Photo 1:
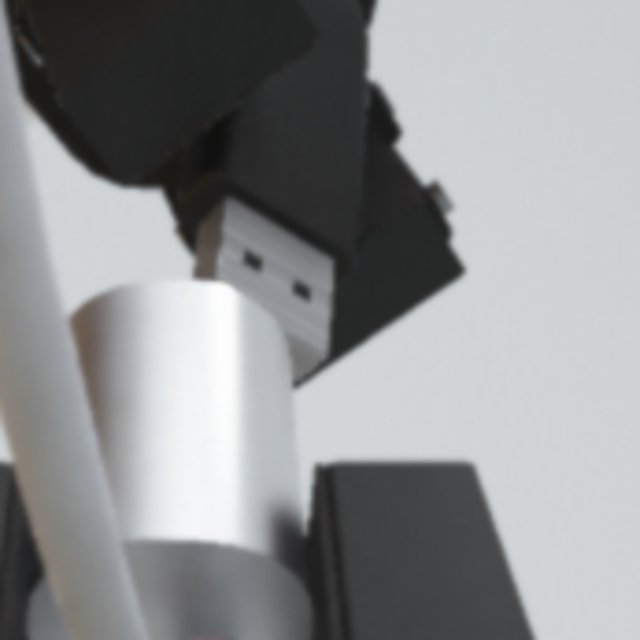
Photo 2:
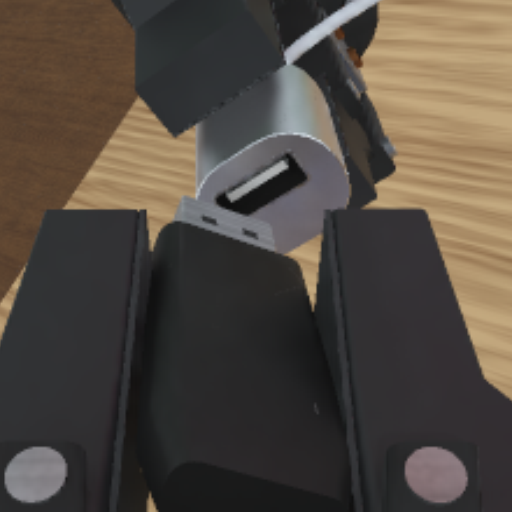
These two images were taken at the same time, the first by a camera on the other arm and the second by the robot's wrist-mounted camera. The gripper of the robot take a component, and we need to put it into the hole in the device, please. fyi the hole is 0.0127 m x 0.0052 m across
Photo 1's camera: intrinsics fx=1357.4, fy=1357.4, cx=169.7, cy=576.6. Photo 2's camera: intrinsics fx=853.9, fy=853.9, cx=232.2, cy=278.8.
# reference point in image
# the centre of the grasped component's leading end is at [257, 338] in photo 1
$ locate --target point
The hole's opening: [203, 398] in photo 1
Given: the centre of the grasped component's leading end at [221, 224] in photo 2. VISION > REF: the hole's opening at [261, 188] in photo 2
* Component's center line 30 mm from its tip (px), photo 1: [281, 117]
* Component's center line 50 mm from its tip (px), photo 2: [250, 488]
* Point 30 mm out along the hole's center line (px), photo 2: [277, 323]
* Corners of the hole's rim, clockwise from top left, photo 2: [213, 198], [289, 151], [309, 178], [234, 224]
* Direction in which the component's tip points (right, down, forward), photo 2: [-0.06, -0.46, 0.89]
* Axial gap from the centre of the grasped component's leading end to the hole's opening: 11.9 mm
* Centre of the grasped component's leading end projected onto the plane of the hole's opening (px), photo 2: [219, 178]
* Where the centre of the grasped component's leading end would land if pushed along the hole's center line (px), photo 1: [263, 434]

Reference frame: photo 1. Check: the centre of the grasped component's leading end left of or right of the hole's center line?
Right

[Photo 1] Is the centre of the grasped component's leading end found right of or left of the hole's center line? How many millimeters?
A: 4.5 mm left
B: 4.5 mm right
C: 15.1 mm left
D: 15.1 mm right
B

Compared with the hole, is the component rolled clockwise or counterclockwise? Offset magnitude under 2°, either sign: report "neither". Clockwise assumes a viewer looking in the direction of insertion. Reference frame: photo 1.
Clockwise

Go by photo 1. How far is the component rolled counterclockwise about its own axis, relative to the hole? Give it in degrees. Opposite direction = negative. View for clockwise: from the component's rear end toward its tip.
-57

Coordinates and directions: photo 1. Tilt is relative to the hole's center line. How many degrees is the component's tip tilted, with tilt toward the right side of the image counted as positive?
-7°

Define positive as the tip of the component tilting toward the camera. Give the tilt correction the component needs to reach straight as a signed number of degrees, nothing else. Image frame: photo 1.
6

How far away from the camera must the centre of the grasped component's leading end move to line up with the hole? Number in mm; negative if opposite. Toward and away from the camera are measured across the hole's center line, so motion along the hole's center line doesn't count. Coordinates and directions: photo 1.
-4.1

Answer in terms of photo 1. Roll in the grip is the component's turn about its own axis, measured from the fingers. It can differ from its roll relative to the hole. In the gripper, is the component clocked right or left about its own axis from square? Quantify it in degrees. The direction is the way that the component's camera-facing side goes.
Left, 21°
